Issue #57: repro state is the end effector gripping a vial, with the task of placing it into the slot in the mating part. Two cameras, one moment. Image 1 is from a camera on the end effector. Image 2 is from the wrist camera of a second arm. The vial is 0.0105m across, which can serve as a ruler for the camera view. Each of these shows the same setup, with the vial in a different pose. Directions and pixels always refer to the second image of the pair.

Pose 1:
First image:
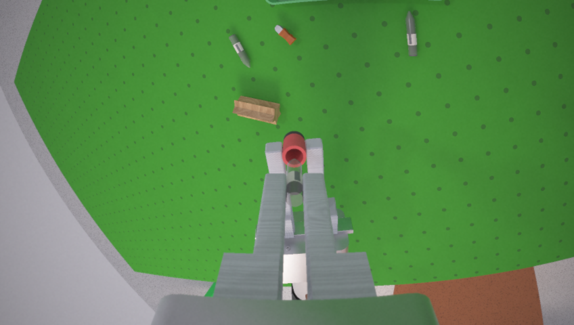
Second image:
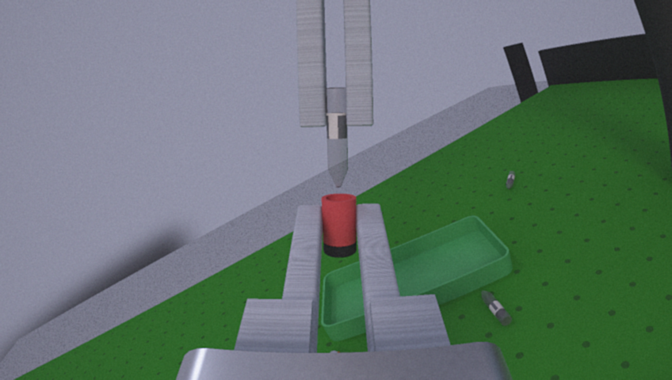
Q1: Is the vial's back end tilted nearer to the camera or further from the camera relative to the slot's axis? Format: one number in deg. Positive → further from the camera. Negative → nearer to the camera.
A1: 0
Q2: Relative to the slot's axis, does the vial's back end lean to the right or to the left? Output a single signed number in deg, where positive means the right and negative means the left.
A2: 0
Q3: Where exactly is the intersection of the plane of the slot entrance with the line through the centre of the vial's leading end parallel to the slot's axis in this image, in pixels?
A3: (338, 197)
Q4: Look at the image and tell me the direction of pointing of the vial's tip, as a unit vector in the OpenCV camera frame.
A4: [0.03, 0.97, 0.24]
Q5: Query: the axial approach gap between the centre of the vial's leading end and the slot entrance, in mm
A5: 6

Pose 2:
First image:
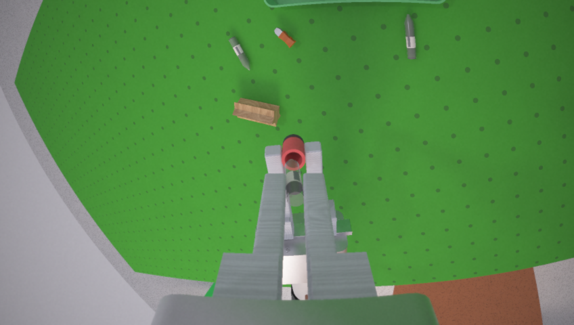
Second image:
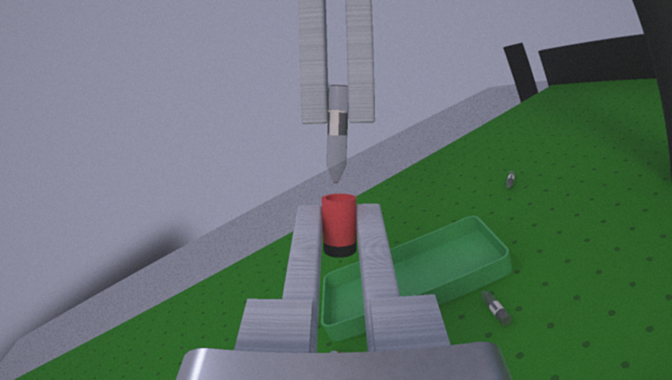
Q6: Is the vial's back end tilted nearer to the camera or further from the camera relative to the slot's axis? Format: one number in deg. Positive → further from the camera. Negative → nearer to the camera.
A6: 0
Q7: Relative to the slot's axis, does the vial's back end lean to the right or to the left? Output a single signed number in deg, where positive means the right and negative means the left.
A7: 3
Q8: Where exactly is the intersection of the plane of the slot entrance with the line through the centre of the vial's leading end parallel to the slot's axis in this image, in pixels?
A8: (336, 196)
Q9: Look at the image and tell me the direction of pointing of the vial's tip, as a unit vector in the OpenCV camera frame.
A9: [-0.03, 0.97, 0.23]
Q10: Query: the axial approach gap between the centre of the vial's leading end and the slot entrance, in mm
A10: 7

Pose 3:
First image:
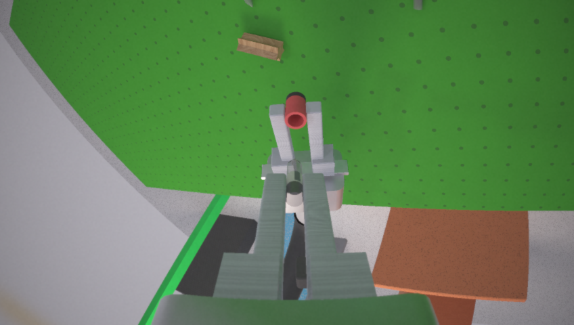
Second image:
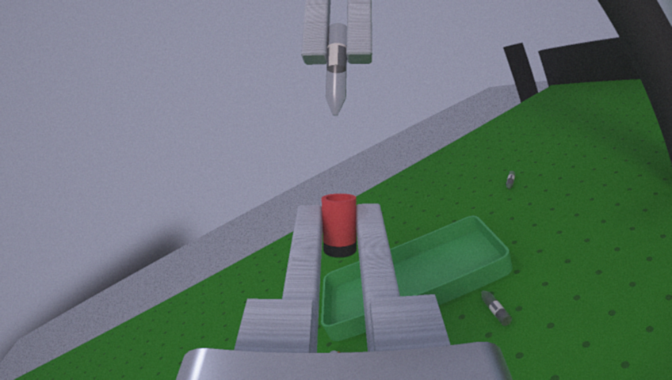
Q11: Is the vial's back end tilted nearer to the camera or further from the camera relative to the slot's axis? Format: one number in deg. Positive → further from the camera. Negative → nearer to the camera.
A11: 19
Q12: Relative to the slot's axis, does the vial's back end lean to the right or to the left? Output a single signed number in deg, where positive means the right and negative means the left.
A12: 3
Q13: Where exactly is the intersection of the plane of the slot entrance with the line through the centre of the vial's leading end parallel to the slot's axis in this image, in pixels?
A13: (337, 198)
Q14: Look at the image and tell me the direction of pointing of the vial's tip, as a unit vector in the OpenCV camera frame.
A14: [-0.03, 0.99, -0.10]
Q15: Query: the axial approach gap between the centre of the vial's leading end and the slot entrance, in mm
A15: 43

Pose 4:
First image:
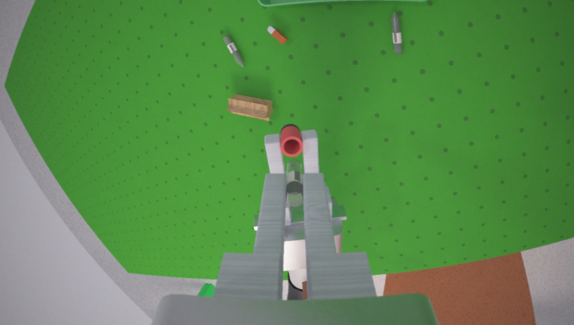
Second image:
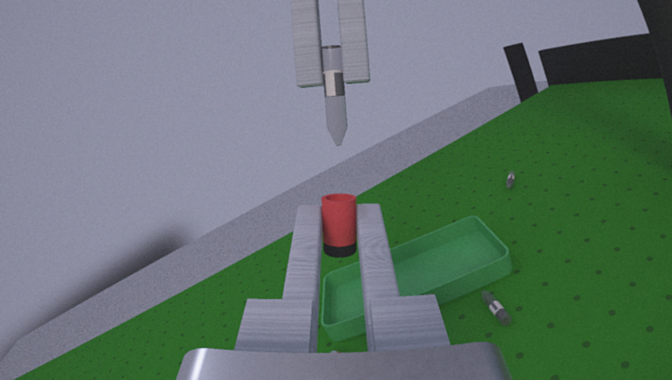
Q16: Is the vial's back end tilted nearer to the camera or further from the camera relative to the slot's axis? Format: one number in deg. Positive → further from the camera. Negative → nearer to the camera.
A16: 0
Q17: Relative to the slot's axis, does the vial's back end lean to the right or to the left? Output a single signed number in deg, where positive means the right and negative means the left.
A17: -3
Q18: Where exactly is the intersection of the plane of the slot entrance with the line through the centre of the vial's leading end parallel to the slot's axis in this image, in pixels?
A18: (339, 196)
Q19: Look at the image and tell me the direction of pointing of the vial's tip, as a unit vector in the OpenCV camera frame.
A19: [0.08, 0.97, 0.23]
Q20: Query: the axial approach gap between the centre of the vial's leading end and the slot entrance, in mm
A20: 28

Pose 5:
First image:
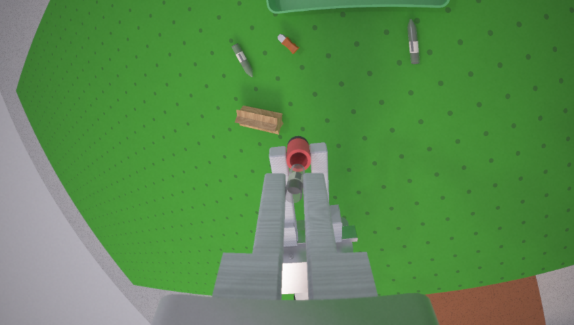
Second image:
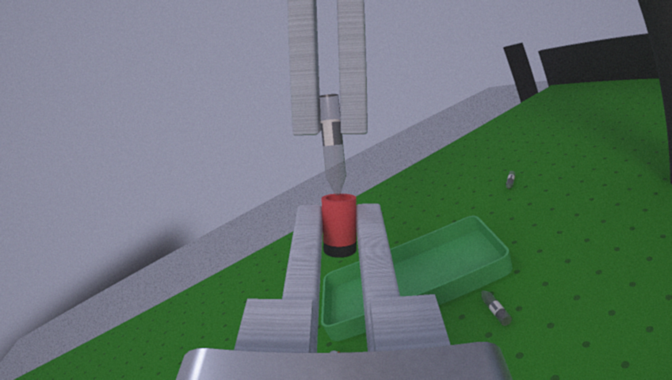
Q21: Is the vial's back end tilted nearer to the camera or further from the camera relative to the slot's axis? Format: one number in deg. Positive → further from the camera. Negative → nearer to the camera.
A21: 6
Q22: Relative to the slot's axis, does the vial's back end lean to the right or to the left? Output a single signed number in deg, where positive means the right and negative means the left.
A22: -4
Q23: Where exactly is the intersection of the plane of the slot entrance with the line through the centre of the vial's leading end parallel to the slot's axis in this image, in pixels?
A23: (337, 199)
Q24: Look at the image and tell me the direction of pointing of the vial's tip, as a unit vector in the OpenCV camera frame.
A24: [0.09, 0.99, 0.13]
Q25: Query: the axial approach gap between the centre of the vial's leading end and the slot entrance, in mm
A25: 2
